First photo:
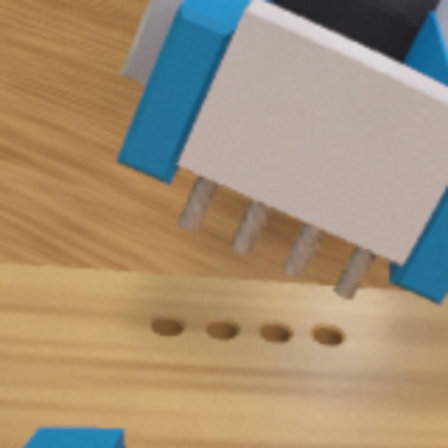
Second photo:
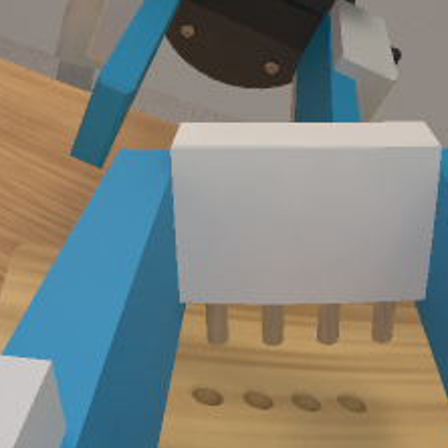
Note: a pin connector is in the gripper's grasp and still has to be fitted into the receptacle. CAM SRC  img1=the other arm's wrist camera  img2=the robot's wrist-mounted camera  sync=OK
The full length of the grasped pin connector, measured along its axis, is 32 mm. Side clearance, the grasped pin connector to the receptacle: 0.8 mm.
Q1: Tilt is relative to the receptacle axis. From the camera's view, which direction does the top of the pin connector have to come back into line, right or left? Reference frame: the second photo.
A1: Right
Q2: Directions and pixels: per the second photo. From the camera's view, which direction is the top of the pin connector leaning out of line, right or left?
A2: Left
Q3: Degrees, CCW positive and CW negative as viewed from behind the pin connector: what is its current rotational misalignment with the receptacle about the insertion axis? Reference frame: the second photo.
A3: -12.8°
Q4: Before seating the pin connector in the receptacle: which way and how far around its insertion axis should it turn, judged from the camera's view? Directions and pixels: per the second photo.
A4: counterclockwise 12.8°
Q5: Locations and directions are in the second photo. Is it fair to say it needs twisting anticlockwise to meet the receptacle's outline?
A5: Yes
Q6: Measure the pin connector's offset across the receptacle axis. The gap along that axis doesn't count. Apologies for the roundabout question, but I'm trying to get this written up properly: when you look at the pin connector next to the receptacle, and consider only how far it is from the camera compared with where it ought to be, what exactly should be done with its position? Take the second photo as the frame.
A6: Move it farther from the camera
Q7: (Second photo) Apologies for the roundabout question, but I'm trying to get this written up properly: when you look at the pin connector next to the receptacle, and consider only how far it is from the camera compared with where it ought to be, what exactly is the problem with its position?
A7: It's too close to the camera
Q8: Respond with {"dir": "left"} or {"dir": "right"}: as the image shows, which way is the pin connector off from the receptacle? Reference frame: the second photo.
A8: {"dir": "left"}
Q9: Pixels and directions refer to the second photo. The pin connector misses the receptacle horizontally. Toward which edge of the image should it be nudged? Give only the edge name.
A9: right
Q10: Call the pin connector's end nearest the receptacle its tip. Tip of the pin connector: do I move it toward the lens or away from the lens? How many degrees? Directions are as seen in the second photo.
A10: Toward the lens, 9.6°
